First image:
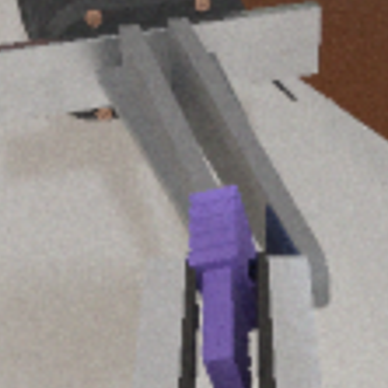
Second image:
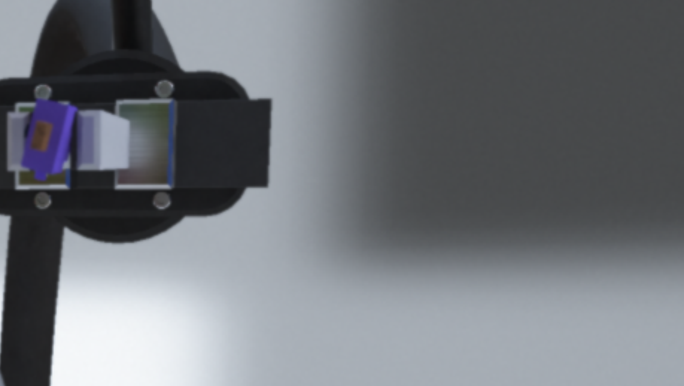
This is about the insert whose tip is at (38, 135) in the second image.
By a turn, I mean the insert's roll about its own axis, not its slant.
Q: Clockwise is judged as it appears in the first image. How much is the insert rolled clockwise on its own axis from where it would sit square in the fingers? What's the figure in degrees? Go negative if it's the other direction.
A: -14
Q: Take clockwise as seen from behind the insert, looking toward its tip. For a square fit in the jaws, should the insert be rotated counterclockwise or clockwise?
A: clockwise
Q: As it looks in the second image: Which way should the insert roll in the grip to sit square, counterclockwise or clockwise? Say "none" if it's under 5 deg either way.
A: counterclockwise
